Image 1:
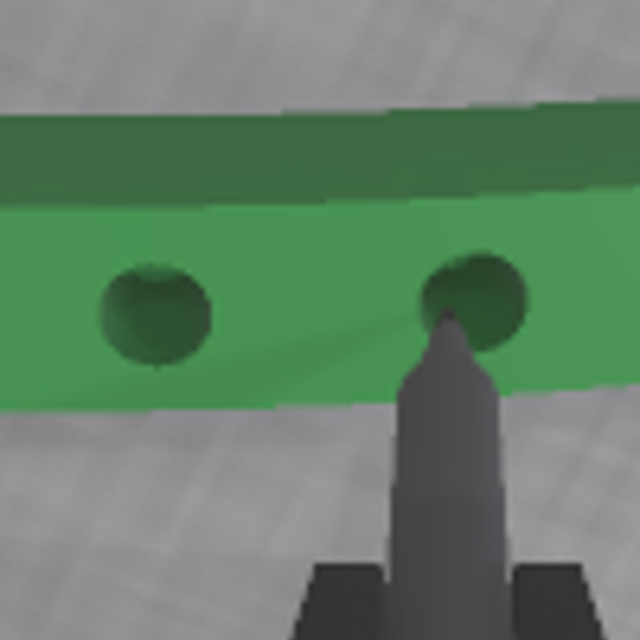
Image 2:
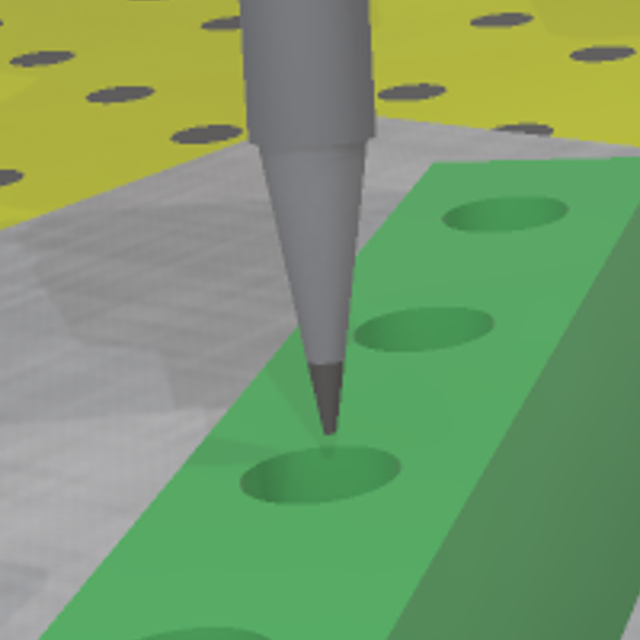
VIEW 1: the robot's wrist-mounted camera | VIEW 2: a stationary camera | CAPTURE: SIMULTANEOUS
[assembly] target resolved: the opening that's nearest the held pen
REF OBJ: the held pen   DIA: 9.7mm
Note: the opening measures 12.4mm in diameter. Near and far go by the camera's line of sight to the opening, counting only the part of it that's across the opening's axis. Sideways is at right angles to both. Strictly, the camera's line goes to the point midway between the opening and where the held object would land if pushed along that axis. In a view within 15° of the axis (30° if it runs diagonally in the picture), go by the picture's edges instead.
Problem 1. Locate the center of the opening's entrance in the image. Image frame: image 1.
(473, 303)
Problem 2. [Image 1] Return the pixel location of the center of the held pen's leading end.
(447, 311)
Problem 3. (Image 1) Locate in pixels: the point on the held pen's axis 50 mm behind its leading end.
(447, 534)
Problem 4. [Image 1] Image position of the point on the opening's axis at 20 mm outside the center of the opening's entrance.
(506, 378)
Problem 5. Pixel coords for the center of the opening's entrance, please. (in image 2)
(320, 474)
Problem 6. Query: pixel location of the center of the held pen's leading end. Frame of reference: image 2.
(330, 433)
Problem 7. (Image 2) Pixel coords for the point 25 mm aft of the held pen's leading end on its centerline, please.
(311, 112)
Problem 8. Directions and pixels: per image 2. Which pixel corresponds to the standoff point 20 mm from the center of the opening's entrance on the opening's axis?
(291, 225)
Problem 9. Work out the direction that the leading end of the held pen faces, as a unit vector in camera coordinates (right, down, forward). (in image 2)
[0.03, 0.98, 0.17]
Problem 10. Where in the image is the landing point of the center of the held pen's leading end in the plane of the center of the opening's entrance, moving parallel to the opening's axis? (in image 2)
(333, 459)
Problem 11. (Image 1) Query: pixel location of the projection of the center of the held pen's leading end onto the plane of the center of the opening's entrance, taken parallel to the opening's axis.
(445, 304)
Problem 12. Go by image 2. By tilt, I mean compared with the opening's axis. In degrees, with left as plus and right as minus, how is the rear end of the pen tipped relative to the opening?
-3°
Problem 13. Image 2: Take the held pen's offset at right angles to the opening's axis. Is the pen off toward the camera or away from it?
away
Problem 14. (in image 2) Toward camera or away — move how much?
3 mm toward the camera.
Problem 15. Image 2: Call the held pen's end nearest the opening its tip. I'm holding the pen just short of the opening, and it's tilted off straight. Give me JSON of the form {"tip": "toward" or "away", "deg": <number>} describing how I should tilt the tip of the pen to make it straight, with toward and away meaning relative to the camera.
{"tip": "away", "deg": 8}
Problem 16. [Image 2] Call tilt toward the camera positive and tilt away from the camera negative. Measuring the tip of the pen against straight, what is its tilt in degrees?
+8°
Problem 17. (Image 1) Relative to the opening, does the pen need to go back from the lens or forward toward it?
Back from the lens, 1 mm.
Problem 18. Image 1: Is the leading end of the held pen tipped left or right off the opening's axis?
Right
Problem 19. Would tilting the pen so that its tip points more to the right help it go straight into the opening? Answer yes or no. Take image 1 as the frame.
no
